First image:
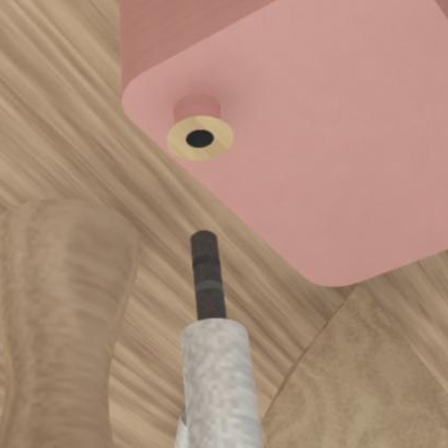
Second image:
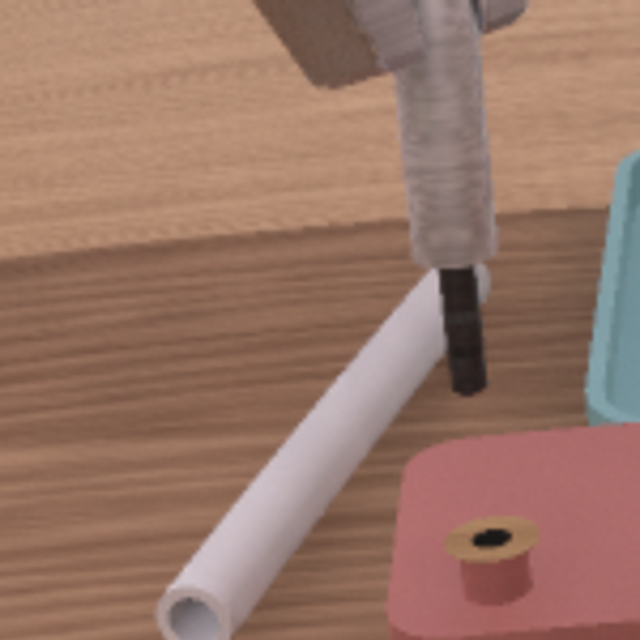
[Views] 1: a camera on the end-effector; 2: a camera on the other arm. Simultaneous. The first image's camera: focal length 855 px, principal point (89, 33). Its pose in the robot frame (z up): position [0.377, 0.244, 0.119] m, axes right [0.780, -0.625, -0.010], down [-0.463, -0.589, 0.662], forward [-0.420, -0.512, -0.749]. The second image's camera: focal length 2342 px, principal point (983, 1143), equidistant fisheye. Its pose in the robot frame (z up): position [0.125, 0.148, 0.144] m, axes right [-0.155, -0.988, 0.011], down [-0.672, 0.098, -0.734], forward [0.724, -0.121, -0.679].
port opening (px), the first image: (199, 138)
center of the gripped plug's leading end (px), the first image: (203, 235)
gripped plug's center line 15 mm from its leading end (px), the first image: (214, 344)
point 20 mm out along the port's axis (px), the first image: (213, 258)
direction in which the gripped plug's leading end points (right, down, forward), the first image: [0.01, -0.66, 0.75]
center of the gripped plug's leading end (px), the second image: (469, 391)
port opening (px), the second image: (492, 538)
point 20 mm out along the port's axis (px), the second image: (471, 352)
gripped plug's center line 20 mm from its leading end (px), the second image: (449, 193)
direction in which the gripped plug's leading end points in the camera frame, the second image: [-0.01, 0.73, 0.68]
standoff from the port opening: 16 mm
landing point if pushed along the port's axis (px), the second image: (487, 543)
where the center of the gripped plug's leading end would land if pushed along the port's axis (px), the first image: (193, 139)
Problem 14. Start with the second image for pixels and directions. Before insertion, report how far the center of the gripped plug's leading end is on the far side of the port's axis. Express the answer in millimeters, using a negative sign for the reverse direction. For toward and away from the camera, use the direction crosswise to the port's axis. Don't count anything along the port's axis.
-1
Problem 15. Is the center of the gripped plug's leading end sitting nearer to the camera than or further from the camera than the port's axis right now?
nearer
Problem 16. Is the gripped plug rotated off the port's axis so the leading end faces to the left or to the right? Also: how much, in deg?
0°
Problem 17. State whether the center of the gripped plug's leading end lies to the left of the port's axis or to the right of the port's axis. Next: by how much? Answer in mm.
left, 1 mm
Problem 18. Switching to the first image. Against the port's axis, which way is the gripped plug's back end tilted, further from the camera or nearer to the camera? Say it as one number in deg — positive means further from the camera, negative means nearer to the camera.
0
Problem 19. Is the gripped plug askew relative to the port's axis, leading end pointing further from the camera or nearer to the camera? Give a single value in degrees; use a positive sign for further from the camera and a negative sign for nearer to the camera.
0
